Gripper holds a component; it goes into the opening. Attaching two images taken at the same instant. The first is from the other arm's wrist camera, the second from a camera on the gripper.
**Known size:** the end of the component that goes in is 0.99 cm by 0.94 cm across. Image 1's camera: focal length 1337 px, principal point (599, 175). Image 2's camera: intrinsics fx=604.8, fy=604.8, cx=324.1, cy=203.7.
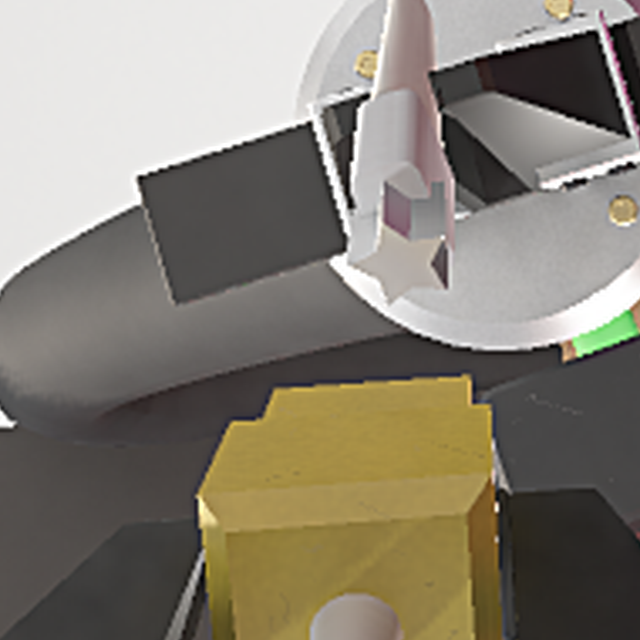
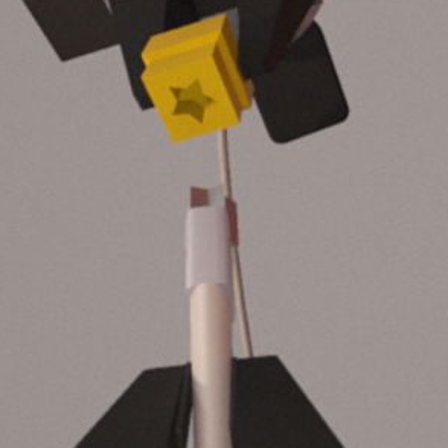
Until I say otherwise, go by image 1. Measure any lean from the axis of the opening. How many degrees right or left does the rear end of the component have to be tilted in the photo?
4° right.
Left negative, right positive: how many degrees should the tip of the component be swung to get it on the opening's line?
-4°
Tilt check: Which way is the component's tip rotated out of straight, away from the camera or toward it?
The tip is rotated 17° away from the camera.
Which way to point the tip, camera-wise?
Toward the camera.
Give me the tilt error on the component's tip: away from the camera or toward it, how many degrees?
Away from the camera, 17°
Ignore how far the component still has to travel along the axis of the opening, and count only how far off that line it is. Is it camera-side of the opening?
Yes.
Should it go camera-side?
No.
